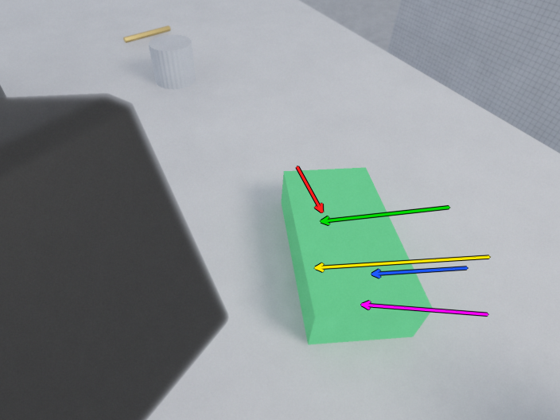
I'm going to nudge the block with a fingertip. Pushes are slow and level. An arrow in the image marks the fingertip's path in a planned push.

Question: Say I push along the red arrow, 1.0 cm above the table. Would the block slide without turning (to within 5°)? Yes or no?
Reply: Yes
